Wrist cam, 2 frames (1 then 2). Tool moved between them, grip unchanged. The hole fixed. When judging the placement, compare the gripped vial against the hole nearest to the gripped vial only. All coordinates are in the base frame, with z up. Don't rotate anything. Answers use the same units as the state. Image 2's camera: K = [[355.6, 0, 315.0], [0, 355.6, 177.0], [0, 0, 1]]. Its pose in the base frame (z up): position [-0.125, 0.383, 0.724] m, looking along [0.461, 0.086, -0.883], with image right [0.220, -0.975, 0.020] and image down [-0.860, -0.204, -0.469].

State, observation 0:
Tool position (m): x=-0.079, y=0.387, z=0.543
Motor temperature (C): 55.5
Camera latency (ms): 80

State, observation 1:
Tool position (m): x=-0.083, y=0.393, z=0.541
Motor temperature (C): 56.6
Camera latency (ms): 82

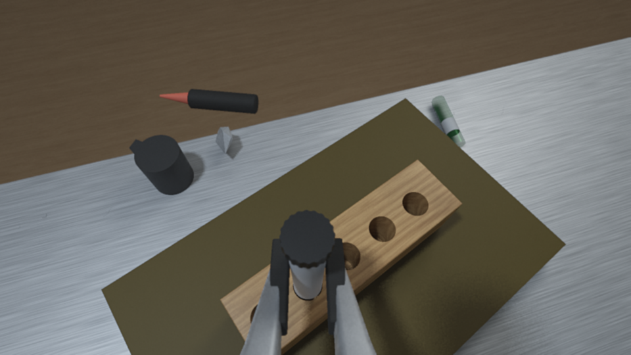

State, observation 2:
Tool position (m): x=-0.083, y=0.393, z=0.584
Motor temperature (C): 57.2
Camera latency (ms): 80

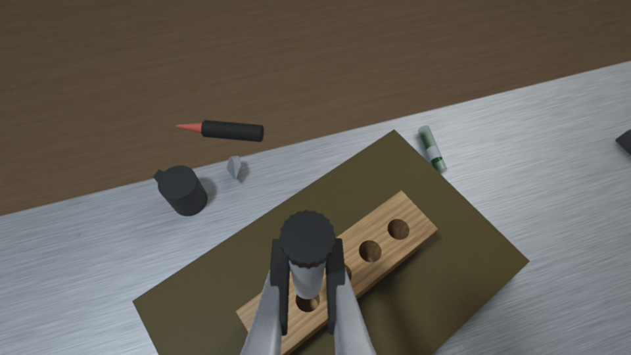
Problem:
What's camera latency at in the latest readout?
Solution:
80 ms
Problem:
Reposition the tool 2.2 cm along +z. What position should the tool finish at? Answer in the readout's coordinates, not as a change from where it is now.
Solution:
x=-0.083, y=0.393, z=0.606
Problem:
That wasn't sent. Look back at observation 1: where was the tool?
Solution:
x=-0.083, y=0.393, z=0.541
